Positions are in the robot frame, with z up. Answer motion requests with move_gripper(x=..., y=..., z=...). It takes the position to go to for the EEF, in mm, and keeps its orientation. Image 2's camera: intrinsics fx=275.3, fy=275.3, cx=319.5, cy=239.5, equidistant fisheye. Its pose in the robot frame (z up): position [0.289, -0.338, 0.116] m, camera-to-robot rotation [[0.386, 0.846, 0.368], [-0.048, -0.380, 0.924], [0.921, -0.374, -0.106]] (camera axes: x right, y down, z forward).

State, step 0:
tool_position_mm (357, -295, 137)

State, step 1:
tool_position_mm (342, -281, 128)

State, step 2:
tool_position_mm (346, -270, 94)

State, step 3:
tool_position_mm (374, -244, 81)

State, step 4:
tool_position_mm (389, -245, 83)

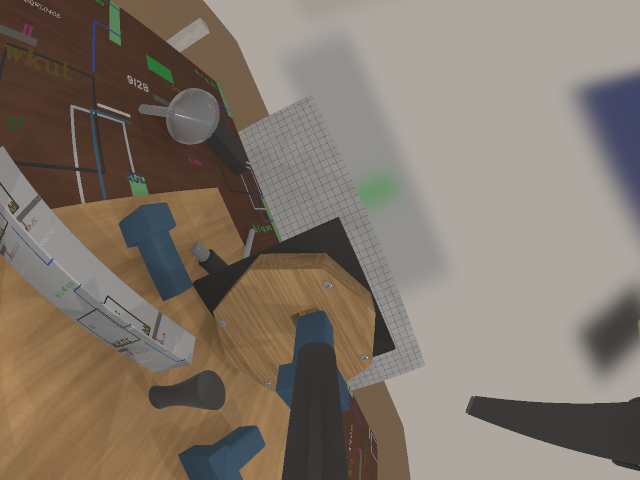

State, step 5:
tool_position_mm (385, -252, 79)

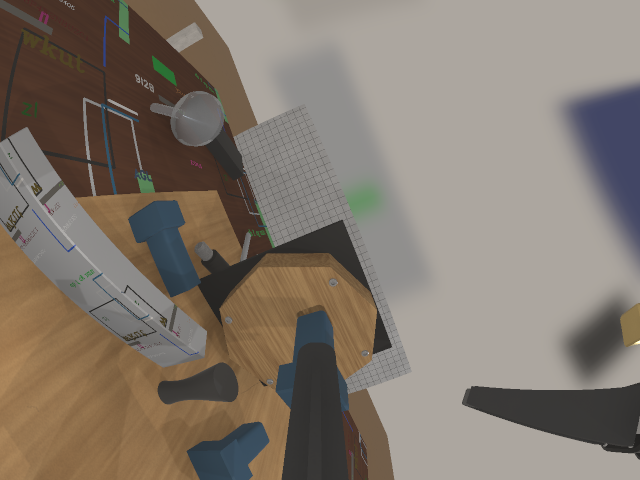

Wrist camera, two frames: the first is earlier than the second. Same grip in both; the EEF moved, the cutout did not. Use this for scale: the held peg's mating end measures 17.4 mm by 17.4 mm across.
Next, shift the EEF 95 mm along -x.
move_gripper(x=290, y=-252, z=79)
